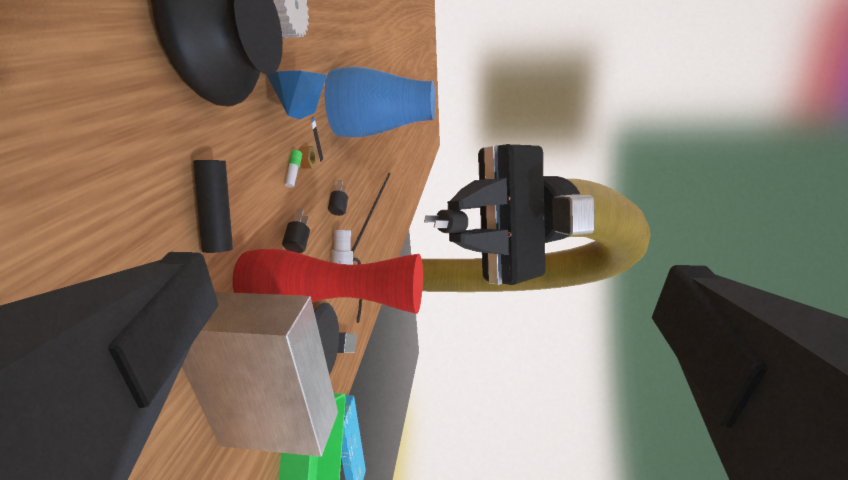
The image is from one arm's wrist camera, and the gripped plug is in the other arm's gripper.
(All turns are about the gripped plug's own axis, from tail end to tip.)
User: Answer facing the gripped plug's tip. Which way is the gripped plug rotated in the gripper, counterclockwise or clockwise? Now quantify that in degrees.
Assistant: clockwise, 19 deg
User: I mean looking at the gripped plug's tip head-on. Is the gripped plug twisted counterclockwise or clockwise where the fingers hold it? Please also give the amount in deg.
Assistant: clockwise, 19 deg
